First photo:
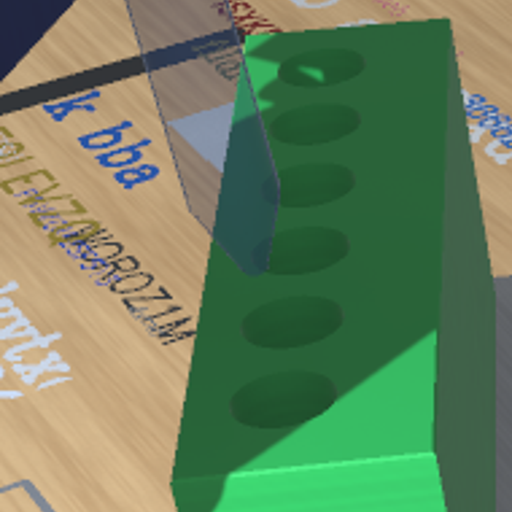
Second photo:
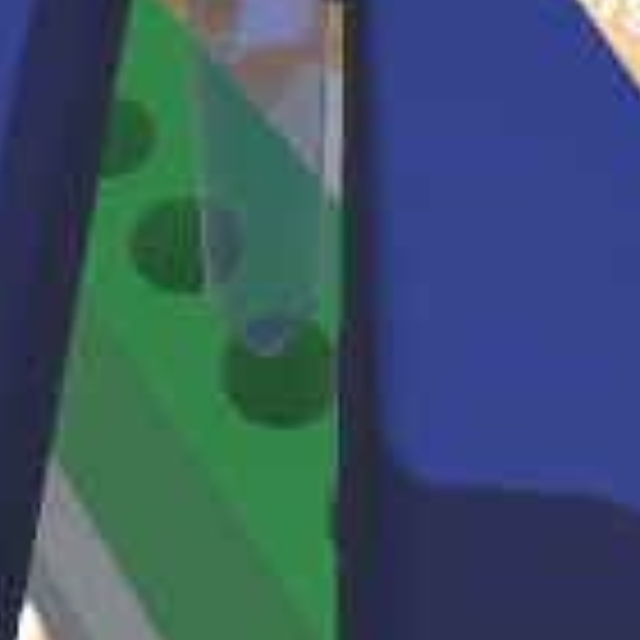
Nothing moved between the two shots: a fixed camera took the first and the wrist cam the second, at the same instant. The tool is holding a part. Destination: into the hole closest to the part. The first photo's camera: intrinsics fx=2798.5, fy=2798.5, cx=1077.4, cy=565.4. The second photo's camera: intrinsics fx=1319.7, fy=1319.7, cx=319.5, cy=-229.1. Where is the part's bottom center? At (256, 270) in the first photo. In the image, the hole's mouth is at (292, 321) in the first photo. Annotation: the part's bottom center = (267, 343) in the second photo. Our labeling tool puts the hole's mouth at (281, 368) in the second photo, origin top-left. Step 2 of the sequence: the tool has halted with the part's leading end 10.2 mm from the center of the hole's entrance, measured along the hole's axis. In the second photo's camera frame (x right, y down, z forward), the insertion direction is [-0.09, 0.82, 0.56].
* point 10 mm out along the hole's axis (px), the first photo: (280, 267)
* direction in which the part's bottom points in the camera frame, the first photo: [0.10, 0.83, 0.55]
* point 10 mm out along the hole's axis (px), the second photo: (286, 324)
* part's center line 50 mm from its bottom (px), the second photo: (258, 64)
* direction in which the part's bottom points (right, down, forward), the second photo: [0.00, 0.83, 0.56]
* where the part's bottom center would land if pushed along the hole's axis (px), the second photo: (261, 388)
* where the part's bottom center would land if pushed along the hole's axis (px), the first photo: (268, 326)
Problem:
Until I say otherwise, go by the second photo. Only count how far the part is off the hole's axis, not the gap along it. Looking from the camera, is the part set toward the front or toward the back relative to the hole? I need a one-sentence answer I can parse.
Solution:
It is set toward the front.
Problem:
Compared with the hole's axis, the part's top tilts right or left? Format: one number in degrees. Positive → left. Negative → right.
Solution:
5
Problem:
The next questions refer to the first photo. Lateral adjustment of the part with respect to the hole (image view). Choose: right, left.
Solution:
Right
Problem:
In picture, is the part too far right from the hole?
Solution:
No
